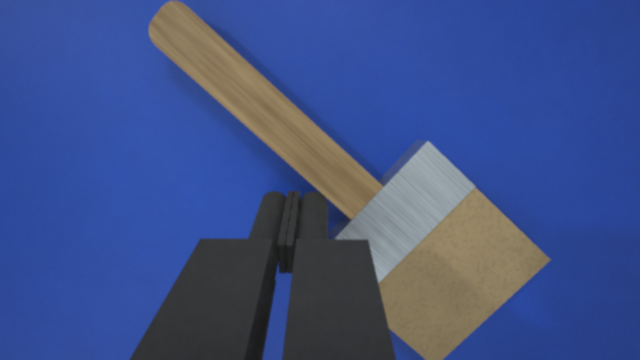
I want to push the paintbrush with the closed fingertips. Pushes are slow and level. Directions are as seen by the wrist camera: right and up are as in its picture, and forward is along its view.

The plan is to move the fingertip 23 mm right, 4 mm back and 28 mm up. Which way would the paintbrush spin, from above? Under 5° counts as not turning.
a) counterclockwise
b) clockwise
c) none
b
